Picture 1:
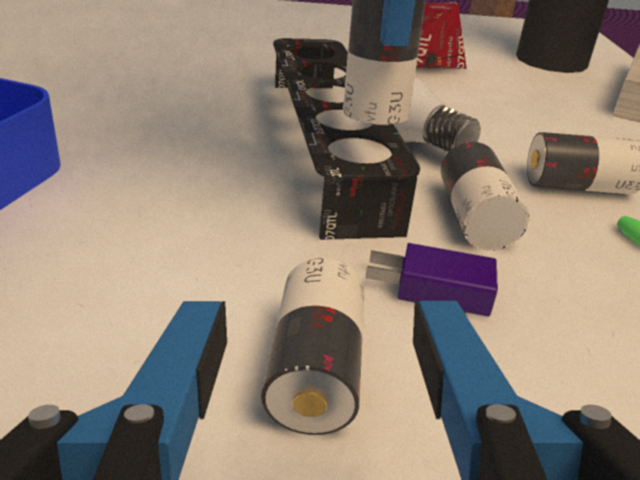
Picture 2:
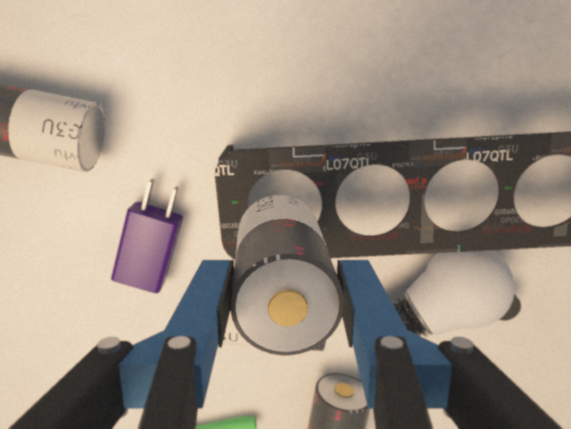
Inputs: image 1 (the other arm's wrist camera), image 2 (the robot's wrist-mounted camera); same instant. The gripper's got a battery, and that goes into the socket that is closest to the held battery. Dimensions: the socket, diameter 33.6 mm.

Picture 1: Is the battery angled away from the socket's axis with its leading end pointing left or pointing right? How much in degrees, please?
right, 1°
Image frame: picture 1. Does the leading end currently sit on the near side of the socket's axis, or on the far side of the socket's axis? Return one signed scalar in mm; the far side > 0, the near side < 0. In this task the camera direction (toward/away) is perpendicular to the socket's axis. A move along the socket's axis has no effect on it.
-1.2
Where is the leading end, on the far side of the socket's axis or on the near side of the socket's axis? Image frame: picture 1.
near side
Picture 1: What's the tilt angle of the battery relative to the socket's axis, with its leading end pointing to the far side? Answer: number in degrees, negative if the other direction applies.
-3
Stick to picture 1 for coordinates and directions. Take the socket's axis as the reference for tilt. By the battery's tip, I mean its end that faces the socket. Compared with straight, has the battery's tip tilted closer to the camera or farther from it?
Closer to the camera.
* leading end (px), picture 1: [375, 113]
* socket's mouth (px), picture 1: [359, 148]
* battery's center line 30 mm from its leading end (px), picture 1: [382, 52]
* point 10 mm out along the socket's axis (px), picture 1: [362, 130]
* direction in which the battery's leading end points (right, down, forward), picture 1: [-0.07, 0.86, 0.51]
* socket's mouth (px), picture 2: [284, 206]
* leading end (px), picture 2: [278, 233]
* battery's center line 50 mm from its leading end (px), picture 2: [285, 289]
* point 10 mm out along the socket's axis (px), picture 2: [284, 213]
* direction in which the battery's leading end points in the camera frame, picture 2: [-0.06, -0.31, 0.95]
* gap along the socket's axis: 20.4 mm
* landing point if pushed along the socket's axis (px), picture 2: [279, 217]
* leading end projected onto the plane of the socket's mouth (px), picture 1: [370, 150]
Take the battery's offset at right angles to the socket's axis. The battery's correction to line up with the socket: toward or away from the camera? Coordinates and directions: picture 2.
Toward
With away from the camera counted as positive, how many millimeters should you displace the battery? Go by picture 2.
-5.4 mm
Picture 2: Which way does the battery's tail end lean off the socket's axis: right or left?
right
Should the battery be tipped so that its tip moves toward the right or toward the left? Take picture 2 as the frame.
Its tip should move toward the right.
